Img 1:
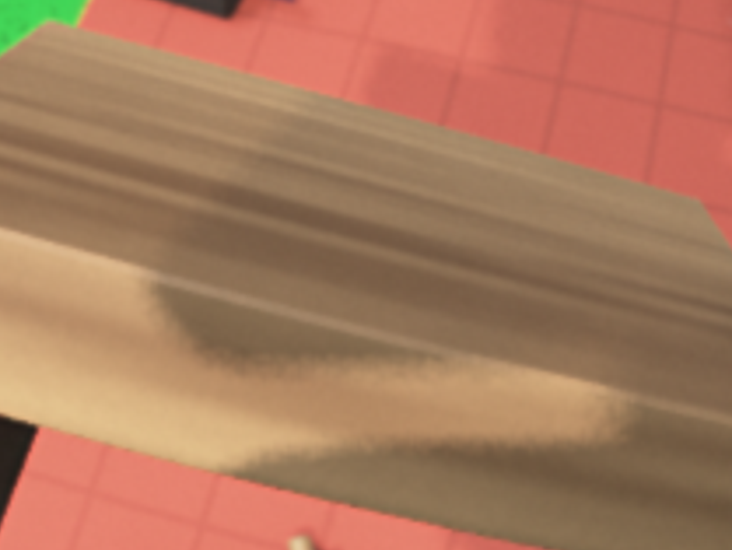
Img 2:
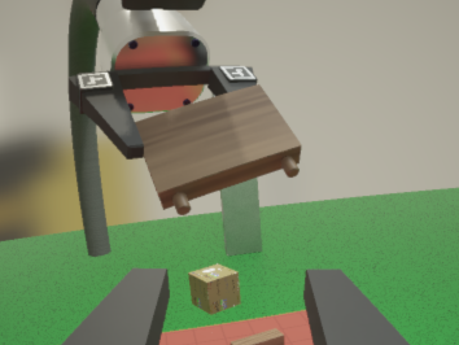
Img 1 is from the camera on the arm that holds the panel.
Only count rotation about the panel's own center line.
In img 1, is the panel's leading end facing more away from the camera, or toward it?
Away
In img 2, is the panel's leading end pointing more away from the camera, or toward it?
Toward
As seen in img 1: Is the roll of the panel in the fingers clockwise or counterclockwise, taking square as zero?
Clockwise
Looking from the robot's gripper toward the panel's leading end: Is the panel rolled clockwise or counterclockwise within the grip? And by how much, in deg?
16 degrees clockwise
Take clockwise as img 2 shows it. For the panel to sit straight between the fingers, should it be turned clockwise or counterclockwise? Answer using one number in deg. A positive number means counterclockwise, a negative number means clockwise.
-16
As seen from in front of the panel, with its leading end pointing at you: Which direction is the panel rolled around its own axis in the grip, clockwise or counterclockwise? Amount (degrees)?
16 degrees counterclockwise
